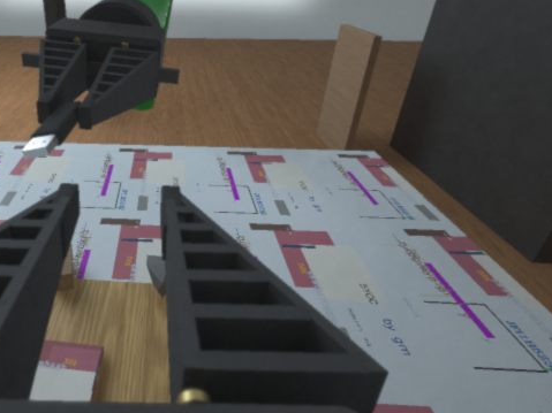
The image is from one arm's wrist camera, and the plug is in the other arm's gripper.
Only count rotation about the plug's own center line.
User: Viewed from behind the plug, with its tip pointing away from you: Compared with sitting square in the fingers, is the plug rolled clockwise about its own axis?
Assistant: Yes
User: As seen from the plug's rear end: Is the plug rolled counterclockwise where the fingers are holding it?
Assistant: No
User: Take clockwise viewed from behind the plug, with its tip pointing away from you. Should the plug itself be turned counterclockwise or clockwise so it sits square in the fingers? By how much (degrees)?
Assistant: 19° counterclockwise
